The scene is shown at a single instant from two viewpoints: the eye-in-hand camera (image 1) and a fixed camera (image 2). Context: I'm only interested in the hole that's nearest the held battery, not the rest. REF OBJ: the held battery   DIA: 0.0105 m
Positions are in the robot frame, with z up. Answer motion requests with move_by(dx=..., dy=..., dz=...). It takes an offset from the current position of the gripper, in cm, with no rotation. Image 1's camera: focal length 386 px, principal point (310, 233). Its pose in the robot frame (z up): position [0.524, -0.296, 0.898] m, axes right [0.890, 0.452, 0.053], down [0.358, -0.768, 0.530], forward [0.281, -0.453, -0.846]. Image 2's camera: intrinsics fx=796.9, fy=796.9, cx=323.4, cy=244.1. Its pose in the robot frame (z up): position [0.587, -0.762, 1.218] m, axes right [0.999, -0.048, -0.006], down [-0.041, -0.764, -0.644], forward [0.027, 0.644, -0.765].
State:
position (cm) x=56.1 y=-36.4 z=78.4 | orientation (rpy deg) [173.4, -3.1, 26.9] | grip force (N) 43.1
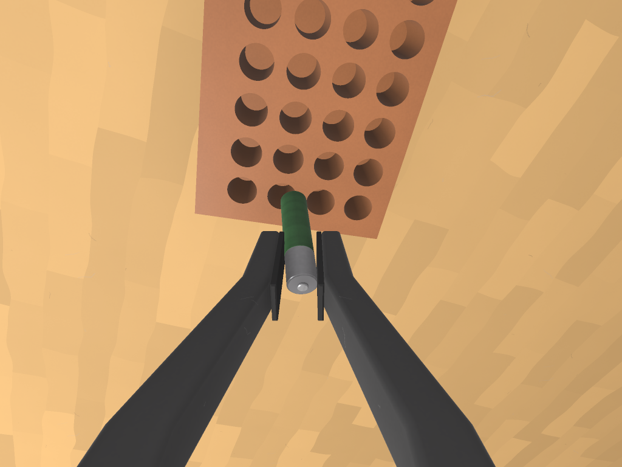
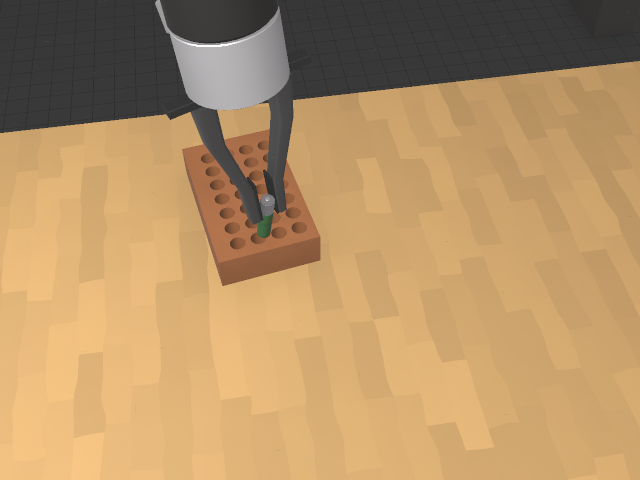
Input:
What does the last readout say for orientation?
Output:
[173.4, -3.1, 26.9]
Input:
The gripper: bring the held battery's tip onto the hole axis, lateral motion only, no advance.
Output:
move_by(dx=-0.4, dy=-0.2, dz=0.0)
